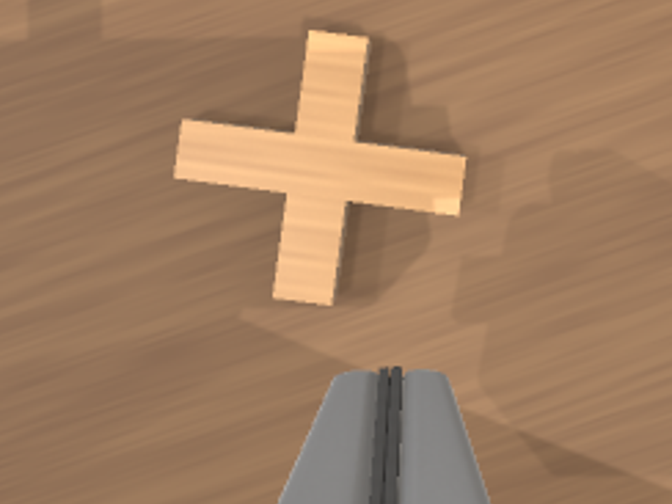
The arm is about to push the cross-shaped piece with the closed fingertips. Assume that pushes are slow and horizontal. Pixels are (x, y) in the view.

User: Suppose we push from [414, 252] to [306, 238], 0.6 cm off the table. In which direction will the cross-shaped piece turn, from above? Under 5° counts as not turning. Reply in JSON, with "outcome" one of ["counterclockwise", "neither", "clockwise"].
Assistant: {"outcome": "clockwise"}
